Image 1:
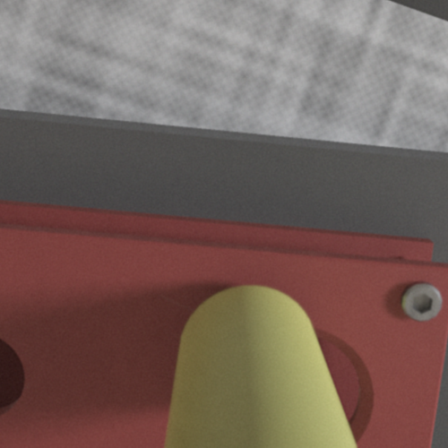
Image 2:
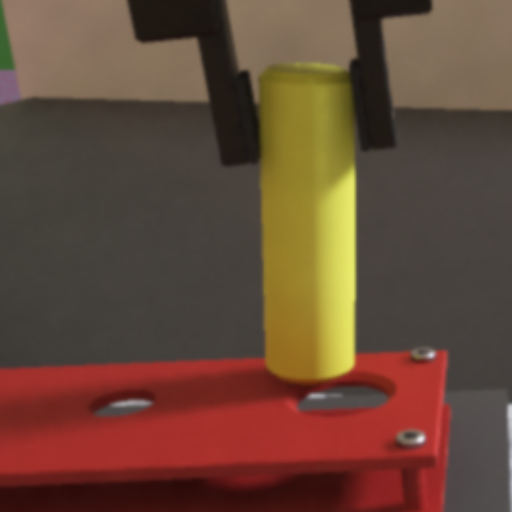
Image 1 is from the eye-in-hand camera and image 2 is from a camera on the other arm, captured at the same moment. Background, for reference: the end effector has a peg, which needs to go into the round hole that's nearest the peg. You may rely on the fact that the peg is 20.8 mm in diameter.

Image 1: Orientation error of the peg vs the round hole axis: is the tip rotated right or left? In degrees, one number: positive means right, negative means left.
-5
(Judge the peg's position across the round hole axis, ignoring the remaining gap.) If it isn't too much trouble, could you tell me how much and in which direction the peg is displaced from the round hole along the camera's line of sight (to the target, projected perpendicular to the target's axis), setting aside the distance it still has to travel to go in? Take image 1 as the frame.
10.6 mm toward the camera
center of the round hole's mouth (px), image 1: (295, 400)
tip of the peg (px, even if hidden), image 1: (247, 344)
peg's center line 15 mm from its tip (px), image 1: (252, 394)
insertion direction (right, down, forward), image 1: [-0.03, -0.17, 0.99]
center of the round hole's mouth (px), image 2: (341, 393)
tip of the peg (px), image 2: (310, 370)
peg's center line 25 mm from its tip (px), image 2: (309, 271)
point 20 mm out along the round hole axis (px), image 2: (333, 313)
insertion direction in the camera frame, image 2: [0.03, 0.93, 0.37]
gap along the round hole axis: 2.0 mm
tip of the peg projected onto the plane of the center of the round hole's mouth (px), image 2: (311, 377)
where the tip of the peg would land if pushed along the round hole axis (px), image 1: (248, 339)
